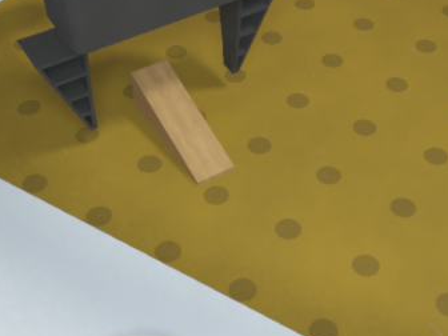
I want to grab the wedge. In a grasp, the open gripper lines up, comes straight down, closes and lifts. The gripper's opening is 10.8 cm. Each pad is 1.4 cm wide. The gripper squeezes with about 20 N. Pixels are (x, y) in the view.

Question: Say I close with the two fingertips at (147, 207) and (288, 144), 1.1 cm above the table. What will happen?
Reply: The fingers miss it, and close on air.
